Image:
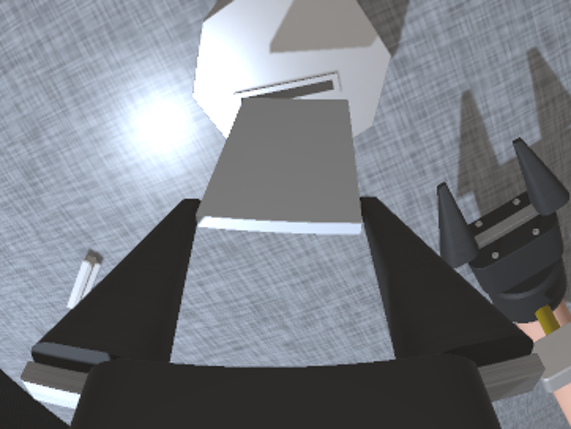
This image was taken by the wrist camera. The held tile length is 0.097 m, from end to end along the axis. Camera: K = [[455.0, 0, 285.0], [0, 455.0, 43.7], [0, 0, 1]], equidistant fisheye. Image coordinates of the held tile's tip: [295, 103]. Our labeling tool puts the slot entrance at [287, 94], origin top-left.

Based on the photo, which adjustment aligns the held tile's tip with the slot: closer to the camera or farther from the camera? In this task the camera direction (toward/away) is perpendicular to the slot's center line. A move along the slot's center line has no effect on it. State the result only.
farther
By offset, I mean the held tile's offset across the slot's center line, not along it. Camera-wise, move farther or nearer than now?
Farther
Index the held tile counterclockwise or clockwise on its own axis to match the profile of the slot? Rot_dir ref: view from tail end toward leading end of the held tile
counterclockwise
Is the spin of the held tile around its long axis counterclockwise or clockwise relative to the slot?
clockwise
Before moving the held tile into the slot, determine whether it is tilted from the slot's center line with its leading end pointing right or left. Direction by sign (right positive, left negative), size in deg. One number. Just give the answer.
5.7
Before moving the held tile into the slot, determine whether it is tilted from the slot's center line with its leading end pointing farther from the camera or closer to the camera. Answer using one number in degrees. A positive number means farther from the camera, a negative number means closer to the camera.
-0.9
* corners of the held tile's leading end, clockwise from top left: [243, 97], [348, 99], [347, 108], [244, 106]
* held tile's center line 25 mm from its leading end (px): [292, 125]
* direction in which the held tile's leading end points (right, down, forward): [0.08, -0.29, 0.96]
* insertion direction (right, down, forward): [-0.02, -0.26, 0.96]
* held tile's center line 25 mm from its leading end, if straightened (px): [297, 124]
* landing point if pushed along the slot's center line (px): [293, 81]
